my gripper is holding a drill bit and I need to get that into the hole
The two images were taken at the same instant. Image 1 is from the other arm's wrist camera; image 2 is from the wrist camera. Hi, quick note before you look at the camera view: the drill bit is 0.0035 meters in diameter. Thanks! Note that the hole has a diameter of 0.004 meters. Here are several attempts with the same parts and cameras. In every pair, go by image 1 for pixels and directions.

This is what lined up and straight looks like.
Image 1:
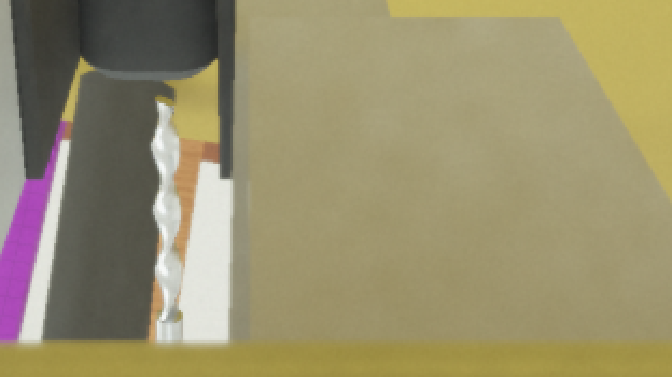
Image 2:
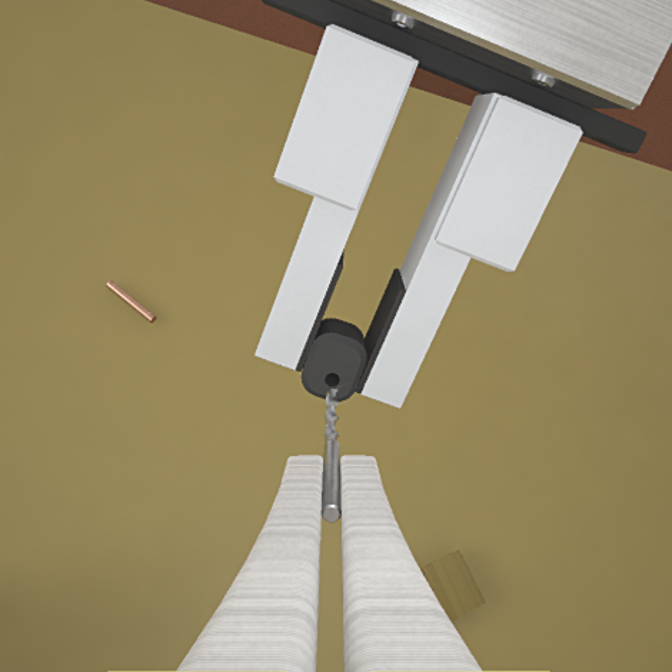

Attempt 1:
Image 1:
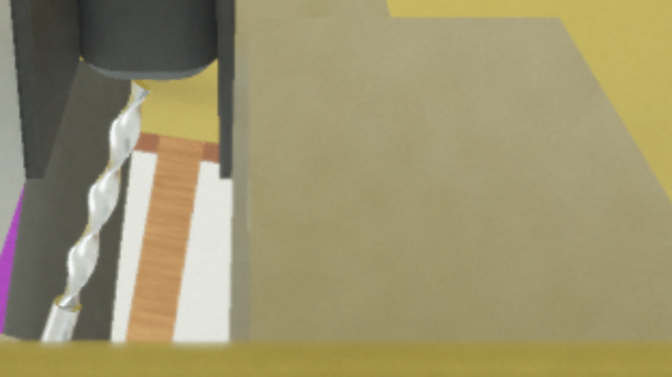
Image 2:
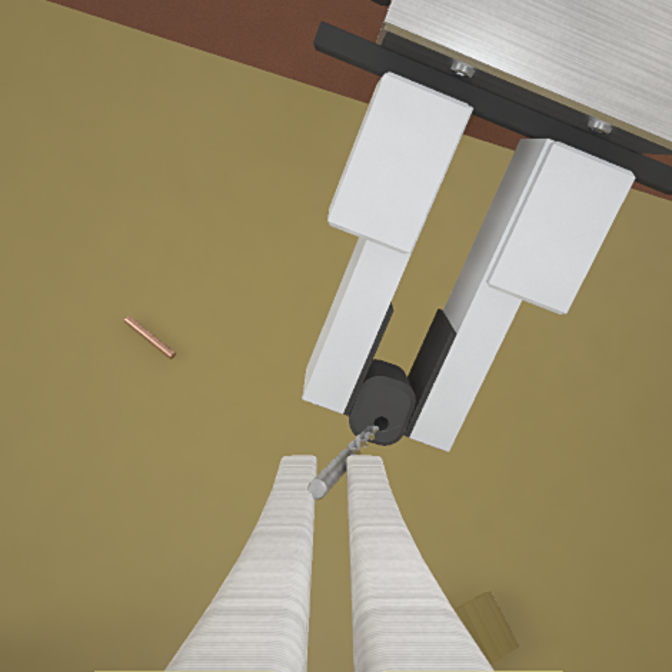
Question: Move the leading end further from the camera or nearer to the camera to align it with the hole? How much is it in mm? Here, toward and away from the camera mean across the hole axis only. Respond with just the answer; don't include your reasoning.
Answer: 0 mm
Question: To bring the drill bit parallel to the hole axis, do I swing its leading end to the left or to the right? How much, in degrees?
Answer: Left, 19.1°
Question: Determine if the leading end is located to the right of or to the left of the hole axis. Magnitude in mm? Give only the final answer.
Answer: Left, 3 mm

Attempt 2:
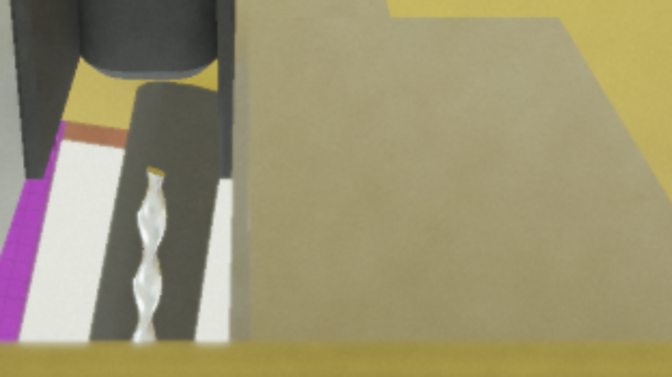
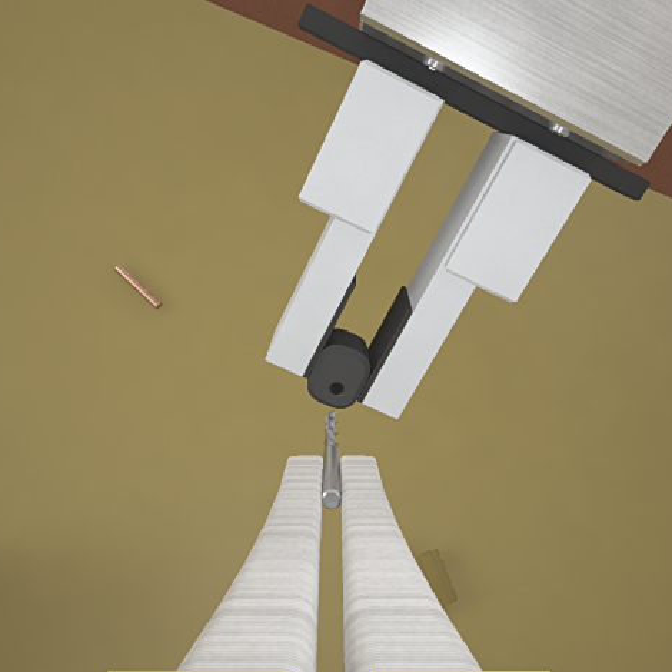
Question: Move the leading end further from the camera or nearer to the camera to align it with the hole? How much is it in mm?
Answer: 0 mm
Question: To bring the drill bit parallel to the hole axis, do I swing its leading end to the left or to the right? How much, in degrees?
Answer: Left, 5.3°
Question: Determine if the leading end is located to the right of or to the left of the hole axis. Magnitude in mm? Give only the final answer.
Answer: Left, 1 mm

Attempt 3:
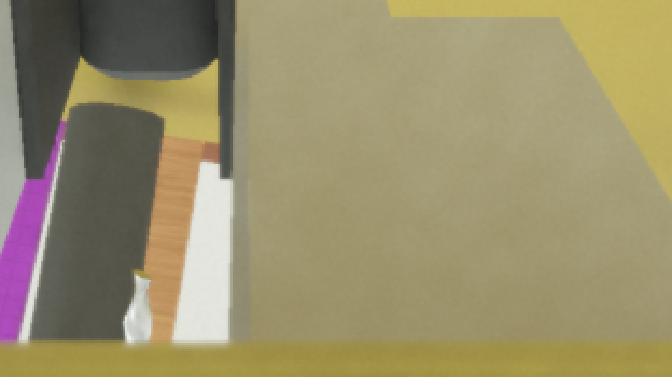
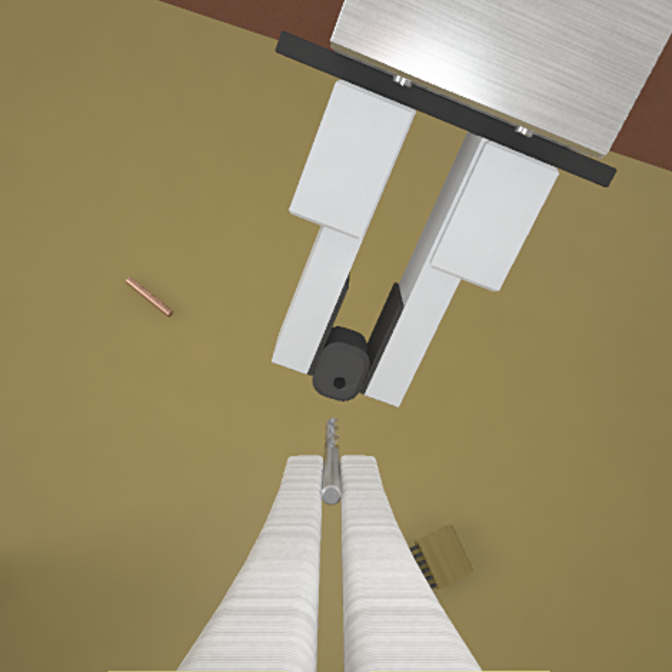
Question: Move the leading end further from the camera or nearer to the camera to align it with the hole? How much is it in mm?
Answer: Further, 2 mm
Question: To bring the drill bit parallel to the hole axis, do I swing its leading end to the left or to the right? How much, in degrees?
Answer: Left, 6.6°
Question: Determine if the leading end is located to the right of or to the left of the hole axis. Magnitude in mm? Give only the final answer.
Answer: Left, 3 mm
